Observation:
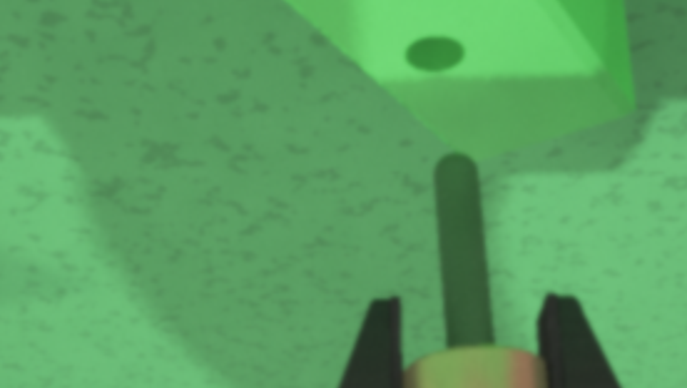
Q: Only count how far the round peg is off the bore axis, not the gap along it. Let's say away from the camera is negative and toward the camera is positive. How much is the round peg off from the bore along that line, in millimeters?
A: -3.3 mm
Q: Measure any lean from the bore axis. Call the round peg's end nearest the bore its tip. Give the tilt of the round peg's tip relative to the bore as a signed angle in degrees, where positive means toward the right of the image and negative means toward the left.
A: -2.0°
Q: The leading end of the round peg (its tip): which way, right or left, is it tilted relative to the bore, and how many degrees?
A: Left, 2.0°
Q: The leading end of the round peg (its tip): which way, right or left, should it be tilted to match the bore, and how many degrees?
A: Right, 2.0°
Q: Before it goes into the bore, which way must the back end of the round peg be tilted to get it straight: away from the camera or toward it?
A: The back end must be tilted 1.5° away from the camera.
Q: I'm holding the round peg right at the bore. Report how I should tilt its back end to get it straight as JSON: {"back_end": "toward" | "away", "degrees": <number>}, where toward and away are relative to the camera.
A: {"back_end": "away", "degrees": 1.5}
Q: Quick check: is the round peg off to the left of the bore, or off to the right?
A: It's off to the right.
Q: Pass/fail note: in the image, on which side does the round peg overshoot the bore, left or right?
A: Right
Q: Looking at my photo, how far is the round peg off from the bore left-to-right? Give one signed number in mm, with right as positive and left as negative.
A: +1.8 mm
